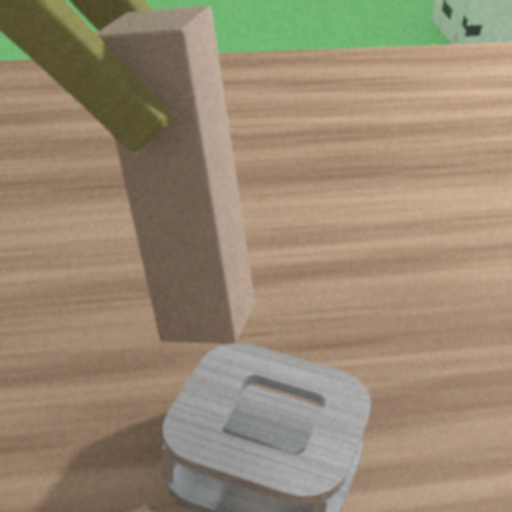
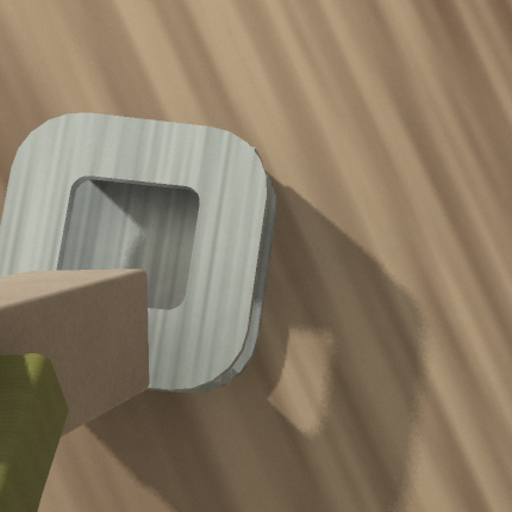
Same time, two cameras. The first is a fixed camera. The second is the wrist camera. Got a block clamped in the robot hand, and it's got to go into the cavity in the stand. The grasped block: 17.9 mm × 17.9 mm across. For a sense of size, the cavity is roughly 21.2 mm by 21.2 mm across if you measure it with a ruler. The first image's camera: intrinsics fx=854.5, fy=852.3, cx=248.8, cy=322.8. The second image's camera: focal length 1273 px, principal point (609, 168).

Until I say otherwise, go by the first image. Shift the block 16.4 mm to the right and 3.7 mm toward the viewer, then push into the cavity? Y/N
No. Tilt the block's tail end 10° to the right and 9° toward the viewer, pivoting on its leading end. Roll it 7° clockwise, as seen from its tail end. Then make that move, and guide it straight in.
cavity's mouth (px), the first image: (273, 413)
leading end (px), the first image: (208, 322)
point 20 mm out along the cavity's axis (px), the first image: (279, 353)
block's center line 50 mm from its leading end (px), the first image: (168, 107)
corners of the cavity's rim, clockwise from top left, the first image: (248, 372), (328, 396), (301, 457), (216, 430)
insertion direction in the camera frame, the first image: [-0.04, 0.75, 0.66]
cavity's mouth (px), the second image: (128, 242)
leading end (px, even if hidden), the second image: (87, 330)
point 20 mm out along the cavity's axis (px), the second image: (100, 223)
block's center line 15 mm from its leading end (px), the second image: (46, 345)
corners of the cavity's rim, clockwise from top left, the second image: (73, 173), (202, 187), (183, 311), (51, 298)
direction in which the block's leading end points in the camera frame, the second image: [-0.04, -0.01, 1.00]
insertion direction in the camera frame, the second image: [-0.16, 0.20, 0.97]
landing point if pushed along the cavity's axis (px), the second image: (123, 342)
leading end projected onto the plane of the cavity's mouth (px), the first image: (207, 398)
